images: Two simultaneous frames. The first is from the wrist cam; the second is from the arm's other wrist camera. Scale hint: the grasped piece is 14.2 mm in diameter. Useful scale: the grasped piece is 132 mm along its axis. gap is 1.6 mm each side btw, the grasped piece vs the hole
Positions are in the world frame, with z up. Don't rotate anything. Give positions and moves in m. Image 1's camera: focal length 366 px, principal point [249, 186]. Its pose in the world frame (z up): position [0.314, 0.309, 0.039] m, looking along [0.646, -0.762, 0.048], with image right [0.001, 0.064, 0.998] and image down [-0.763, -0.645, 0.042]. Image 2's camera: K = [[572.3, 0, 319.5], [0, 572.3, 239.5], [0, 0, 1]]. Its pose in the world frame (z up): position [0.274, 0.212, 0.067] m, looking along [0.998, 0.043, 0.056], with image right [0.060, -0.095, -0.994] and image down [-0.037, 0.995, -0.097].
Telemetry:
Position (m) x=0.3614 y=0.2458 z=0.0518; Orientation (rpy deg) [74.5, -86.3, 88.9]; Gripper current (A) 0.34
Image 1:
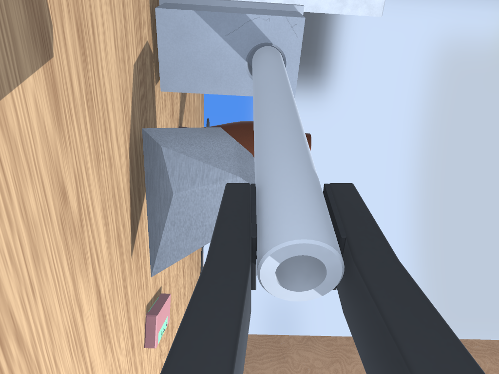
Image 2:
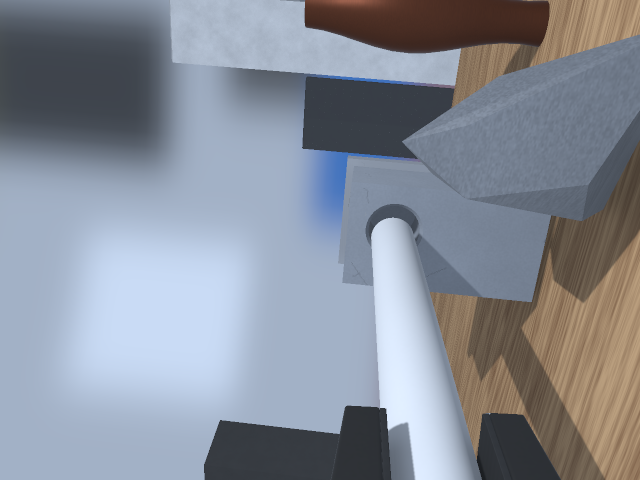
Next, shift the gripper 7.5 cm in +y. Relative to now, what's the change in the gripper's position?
x=0.0000 y=0.0750 z=0.0000

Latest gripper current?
0.34 A
